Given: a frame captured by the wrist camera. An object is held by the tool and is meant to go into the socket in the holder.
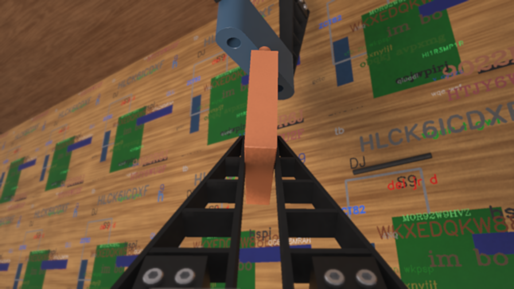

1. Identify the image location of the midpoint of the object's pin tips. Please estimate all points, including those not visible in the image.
(263, 80)
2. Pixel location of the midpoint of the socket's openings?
(257, 68)
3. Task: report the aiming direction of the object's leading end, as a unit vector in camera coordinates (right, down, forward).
[0.04, -0.85, 0.53]
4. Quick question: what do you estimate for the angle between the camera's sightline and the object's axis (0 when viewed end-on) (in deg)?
47
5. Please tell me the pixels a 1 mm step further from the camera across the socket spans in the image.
1.2
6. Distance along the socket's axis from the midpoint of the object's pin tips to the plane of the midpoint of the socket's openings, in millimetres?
4.2 mm
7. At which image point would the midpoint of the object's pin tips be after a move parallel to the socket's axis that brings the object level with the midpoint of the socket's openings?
(263, 74)
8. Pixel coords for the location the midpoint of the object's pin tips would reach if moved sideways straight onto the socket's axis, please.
(257, 73)
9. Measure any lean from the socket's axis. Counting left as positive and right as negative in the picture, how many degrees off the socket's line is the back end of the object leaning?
2°
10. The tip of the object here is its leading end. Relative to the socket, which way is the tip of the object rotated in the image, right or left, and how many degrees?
Right, 2 degrees
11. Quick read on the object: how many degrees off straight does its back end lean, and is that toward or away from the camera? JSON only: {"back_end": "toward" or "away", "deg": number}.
{"back_end": "toward", "deg": 3}
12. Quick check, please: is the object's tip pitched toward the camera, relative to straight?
No
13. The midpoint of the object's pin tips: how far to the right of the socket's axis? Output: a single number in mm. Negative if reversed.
3.2
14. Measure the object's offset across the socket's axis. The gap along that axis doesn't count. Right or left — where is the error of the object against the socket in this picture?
Right
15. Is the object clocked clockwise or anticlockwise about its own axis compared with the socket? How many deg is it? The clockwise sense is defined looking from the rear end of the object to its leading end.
34° clockwise
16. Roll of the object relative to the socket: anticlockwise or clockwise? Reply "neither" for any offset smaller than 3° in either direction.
Clockwise
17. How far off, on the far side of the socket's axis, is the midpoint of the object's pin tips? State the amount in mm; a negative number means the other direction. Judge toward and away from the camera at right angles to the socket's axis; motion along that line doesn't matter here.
5.6
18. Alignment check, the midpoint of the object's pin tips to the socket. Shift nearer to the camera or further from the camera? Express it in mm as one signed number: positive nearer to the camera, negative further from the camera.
5.6
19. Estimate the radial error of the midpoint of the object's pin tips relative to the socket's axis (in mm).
6.5
